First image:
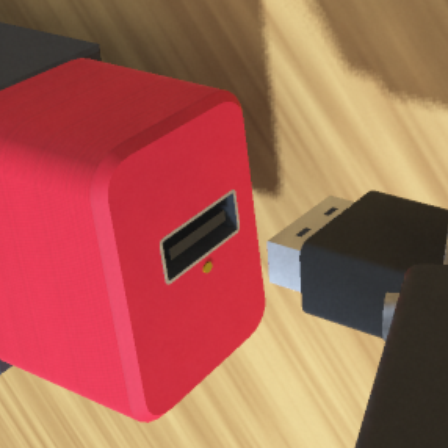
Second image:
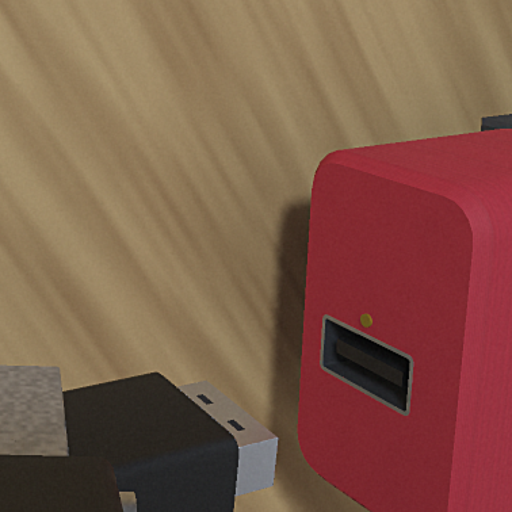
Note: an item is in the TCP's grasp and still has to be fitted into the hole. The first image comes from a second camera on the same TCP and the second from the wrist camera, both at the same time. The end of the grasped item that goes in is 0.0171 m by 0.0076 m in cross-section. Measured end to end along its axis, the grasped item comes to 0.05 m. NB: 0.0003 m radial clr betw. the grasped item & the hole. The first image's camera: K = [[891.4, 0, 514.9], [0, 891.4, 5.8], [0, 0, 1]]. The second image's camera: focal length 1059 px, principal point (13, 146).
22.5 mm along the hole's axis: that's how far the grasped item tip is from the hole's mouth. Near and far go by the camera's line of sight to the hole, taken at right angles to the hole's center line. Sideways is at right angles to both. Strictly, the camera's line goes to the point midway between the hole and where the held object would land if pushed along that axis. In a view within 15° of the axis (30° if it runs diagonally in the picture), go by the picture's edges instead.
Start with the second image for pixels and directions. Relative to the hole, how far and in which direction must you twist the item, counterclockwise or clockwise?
Twist it 4° counterclockwise.

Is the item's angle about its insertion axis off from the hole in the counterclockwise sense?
No.

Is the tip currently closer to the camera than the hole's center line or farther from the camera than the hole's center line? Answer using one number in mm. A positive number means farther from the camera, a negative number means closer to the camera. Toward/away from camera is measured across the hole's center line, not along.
+3.4

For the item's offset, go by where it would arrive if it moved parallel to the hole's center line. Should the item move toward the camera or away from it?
toward

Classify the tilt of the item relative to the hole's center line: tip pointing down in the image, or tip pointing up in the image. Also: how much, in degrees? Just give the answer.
down, 1 degree
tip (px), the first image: (300, 236)
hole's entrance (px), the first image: (201, 235)
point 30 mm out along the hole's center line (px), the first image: (338, 278)
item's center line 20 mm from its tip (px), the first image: (401, 266)
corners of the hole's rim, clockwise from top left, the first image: (161, 242), (232, 192), (237, 229), (168, 281)
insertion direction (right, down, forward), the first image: [-0.90, -0.14, 0.40]
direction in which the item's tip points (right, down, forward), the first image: [-0.91, -0.14, 0.39]
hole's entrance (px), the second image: (364, 363)
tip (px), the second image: (239, 430)
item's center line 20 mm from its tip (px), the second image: (117, 460)
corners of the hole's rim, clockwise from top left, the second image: (325, 317), (410, 359), (406, 412), (322, 365)
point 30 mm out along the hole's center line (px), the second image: (198, 402)
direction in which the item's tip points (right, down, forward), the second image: [0.91, -0.09, 0.40]
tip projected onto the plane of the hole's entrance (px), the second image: (360, 399)
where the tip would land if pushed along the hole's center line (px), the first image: (198, 205)

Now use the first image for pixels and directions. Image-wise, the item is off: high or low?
High
